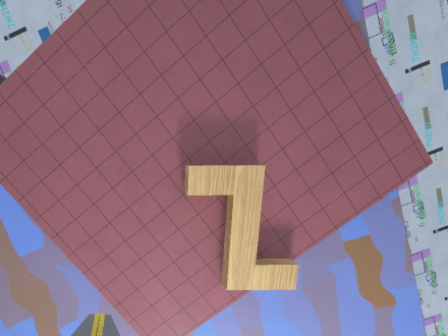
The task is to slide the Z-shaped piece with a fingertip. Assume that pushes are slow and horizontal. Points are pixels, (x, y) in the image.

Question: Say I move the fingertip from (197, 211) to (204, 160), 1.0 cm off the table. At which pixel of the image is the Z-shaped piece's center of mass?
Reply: (241, 228)

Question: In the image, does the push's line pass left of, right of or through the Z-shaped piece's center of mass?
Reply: Left of it

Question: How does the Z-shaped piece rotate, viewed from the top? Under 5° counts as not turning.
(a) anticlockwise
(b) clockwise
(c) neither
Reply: b
